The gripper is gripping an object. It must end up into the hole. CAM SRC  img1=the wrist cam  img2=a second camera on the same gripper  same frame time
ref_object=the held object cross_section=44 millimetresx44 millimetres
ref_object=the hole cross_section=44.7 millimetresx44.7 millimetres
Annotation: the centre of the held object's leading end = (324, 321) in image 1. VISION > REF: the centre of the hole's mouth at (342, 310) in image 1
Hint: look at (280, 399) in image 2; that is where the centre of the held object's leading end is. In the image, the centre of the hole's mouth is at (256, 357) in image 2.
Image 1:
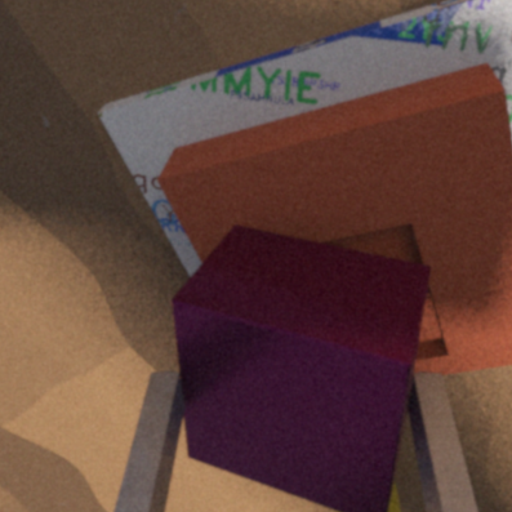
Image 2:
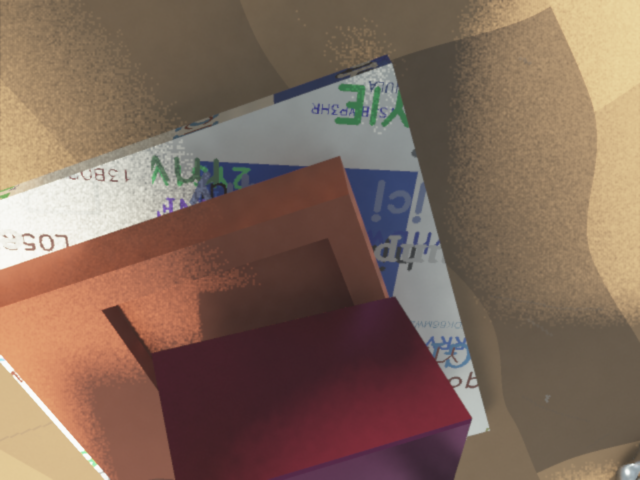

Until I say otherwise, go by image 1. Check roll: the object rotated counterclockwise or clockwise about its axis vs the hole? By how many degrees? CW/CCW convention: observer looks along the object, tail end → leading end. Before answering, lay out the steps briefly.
Across its leading end, its midline runs from (240, 299) to (416, 344)
Matched to the hole, that would run from (245, 322) to (415, 319)
So it's rolled about 19° clockwise
Answer: clockwise, 19 deg
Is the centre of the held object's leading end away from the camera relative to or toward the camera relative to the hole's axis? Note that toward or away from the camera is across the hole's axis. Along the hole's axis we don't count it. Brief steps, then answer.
Image 1: leading end at (324, 321), hole at (342, 310)
Image 2: leading end at (280, 399), hole at (256, 357)
Let g be the gap along the axis, d the offset away from image 1's camera, and s the offset to the right in image 1
s ≈ -4.4 mm
In image 1 it looks 2.4 mm out along the axis: 0.72 g + 0.7 d + 0.02 s = 2.4
In image 2 it looks 8.2 mm out along the axis: 0.7 g - 0.71 d + 0.06 s = 8.2
Solving: g = 7.7 mm, d = -4.3 mm
Answer: toward
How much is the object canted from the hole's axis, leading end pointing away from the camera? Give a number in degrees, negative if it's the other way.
6
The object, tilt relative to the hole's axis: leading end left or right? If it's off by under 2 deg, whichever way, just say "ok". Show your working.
Leading end at (324, 321)
20 mm back along its center line: (295, 385)
If it were straight, that would be at (321, 395)
The difference has a component of 25.4 px left
At about 4.93 px/mm, that's 25.4 / 4.93 = 5.2 mm
Its tail end leans asin(5.2 / 20) = 15° that way, so its leading end points right
Answer: right
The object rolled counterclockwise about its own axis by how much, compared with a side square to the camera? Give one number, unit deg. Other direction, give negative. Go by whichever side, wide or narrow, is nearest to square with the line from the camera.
15
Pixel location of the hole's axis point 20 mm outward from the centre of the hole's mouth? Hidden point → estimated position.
(342, 378)
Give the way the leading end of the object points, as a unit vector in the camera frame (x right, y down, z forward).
[0.33, -0.42, 0.85]
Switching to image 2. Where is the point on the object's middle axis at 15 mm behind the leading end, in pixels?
(304, 465)
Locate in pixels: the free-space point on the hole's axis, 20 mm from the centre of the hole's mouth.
(256, 438)
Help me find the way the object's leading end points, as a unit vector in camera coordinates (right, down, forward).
[-0.32, -0.61, 0.73]
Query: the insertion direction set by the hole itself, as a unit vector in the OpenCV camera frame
[-0.07, -0.56, 0.82]
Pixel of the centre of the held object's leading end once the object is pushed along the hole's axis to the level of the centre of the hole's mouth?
(279, 371)
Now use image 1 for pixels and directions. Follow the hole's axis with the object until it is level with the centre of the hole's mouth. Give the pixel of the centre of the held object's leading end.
(325, 297)
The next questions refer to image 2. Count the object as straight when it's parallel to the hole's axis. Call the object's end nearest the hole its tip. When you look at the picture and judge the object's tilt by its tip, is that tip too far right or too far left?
The tip is too far left.
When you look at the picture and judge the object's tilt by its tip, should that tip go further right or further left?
The tip should go further right.
